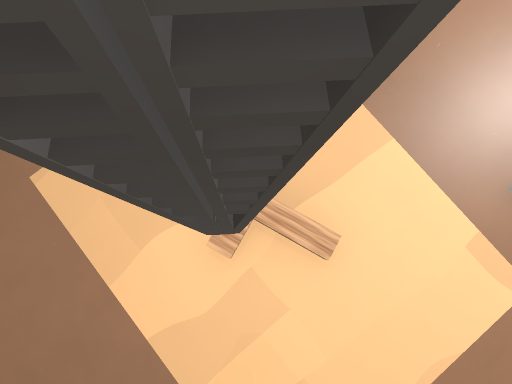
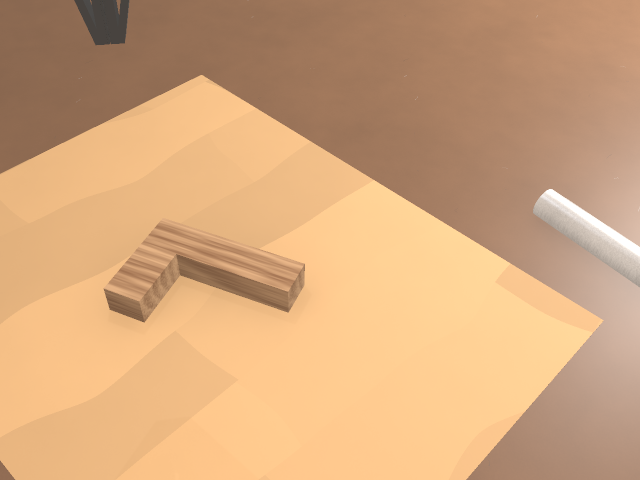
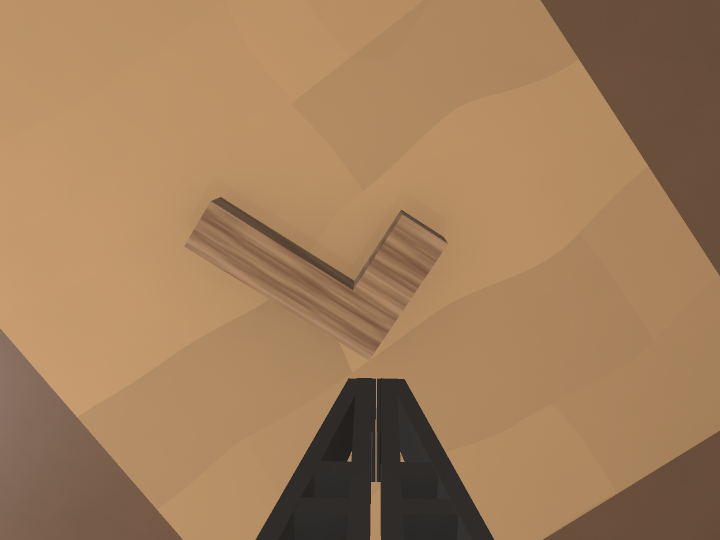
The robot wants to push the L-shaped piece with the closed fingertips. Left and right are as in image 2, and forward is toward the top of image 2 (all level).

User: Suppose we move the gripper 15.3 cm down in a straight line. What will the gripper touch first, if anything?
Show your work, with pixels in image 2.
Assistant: Path of the gripper's tip: (111, 39) to (160, 280)
Height above the table: 16.1 cm to 0.8 cm
After 14.3 cm, a finger hits the L-shaped piece at (157, 261).
Answer: The L-shaped piece
